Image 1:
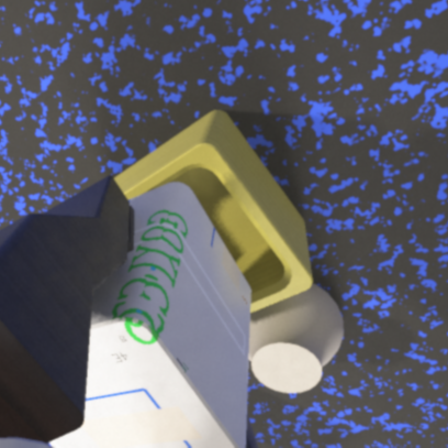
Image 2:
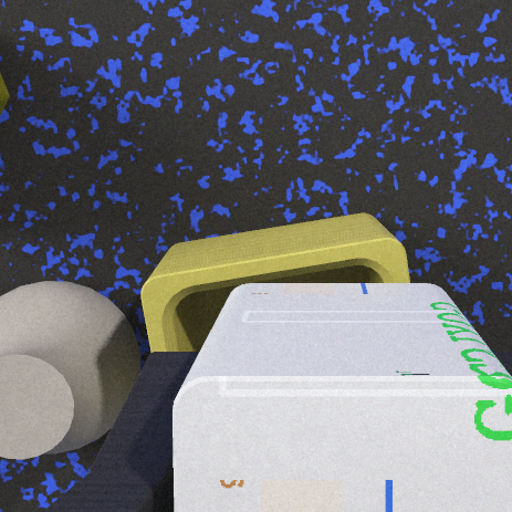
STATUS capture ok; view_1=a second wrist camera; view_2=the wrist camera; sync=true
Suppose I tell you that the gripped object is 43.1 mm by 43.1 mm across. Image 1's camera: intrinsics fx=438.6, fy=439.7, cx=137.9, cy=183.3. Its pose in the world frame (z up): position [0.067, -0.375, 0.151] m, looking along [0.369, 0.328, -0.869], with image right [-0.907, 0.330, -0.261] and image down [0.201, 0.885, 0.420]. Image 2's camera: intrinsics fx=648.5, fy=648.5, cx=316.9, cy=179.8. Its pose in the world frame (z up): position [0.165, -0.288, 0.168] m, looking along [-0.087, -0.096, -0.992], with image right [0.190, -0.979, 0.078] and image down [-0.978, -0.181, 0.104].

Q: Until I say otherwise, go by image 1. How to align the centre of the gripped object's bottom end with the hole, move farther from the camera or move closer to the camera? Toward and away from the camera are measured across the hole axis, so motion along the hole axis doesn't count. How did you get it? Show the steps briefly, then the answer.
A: Image 1: leading end at (155, 261), hole at (187, 255)
Image 2: leading end at (338, 391), hole at (292, 384)
Let g be the gap along the axis, d the offset away from image 1's camera, and s the offset to the right in image 1
s ≈ -8.6 mm
In image 1 it looks 4.6 mm out along the axis: 0.58 g + 0.81 d + 0.04 s = 4.6
In image 2 it looks 2.3 mm out along the axis: 0.4 g - 0.7 d + 0.59 s = 2.3
Solving: g = 12.9 mm, d = -3.1 mm
Answer: Farther
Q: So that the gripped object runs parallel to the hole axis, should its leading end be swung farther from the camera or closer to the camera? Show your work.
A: Leading end at (155, 261)
30 mm back along its center line: (129, 343)
If it were straight, that would be at (126, 336)
The difference has a component of 6.6 px farther from the camera
At about 3.05 px/mm, that's 6.6 / 3.05 = 2.2 mm
Its tail end leans asin(2.2 / 30) = 4° that way, so its leading end points closer to the camera
Answer: Farther
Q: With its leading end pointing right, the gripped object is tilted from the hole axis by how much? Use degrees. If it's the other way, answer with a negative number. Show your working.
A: Leading end at (155, 261)
30 mm back along its center line: (129, 343)
If it were straight, that would be at (126, 336)
The difference has a component of 4.9 px right
At about 4.3 px/mm, that's 4.9 / 4.3 = 1.1 mm
Its tail end leans asin(1.1 / 30) = 2° that way, so its leading end points left
Answer: -2
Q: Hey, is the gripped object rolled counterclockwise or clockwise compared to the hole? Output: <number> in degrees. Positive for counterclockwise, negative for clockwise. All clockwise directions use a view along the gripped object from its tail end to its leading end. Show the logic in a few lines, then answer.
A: Across its leading end, its midline runs from (99, 280) to (220, 240)
Matched to the hole, that would run from (105, 287) to (214, 231)
So it's rolled about 9° clockwise
Answer: -9
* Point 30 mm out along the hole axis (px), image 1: (168, 320)
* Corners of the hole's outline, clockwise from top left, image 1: (91, 232), (204, 162), (292, 280), (174, 330)
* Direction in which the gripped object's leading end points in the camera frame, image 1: [0.24, -0.49, 0.84]
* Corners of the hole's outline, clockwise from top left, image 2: (166, 299), (383, 263), (411, 464), (204, 503)
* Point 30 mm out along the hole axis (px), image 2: (300, 458)
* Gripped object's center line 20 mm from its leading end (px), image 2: (341, 440)
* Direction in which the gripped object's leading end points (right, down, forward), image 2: [0.00, -0.08, 1.00]
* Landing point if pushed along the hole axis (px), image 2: (331, 365)
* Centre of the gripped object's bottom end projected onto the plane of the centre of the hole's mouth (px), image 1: (164, 238)
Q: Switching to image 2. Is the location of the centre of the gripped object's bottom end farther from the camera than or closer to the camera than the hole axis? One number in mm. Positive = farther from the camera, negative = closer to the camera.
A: -2.5
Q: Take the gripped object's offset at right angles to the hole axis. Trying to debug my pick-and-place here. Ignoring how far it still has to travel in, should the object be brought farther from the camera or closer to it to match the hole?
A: Farther
